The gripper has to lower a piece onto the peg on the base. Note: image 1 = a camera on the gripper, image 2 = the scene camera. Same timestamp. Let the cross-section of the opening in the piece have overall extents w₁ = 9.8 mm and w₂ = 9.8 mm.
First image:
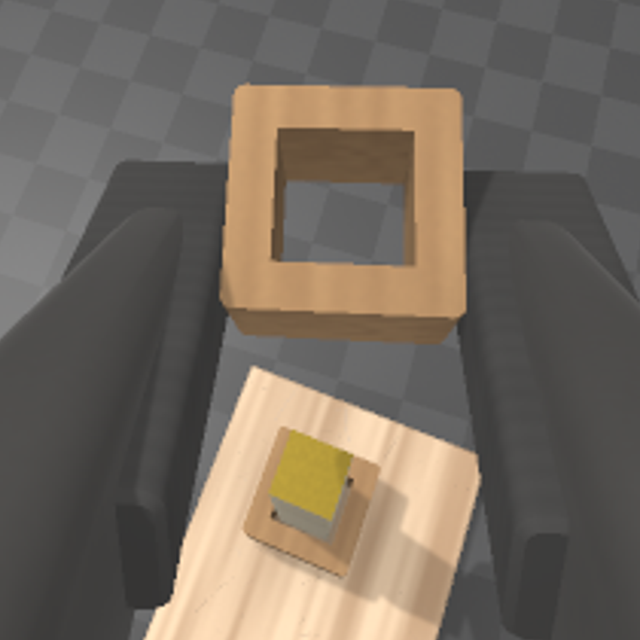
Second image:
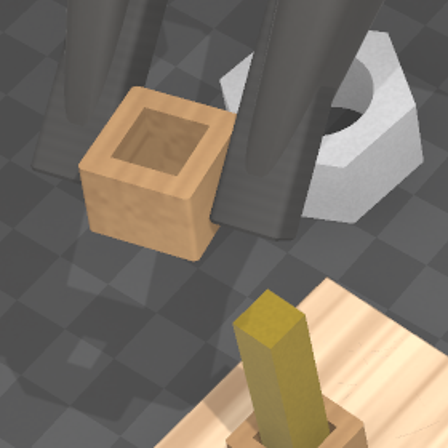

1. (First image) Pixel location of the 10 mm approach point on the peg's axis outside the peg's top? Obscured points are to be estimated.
(310, 463)
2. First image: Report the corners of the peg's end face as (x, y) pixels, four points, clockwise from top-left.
(291, 429), (353, 454), (331, 520), (268, 493)
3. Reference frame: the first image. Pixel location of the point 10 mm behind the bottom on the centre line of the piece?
(343, 205)
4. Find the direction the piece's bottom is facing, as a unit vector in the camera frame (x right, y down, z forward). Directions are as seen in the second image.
[-0.03, 0.72, 0.70]
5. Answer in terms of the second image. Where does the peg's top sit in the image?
(268, 318)
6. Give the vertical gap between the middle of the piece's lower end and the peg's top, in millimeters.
45.5
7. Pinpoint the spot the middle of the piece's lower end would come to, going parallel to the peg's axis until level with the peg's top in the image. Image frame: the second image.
(217, 385)
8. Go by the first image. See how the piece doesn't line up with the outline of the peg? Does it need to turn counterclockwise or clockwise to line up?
clockwise
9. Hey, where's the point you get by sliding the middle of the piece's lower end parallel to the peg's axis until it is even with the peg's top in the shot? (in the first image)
(333, 360)
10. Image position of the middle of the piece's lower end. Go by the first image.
(342, 239)
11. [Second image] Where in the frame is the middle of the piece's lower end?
(170, 205)
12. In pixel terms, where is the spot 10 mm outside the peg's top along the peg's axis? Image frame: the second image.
(260, 281)
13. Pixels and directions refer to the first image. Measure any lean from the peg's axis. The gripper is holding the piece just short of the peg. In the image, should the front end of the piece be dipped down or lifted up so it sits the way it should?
down
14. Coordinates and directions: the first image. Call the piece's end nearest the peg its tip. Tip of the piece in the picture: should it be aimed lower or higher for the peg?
lower
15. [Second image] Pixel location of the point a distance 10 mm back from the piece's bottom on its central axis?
(162, 155)
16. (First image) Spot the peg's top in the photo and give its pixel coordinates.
(311, 473)
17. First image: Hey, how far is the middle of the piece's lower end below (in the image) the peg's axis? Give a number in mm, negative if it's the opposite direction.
-13.4
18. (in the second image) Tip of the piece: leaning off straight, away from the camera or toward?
Toward
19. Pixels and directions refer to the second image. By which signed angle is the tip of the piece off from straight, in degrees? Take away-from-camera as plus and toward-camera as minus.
-4°
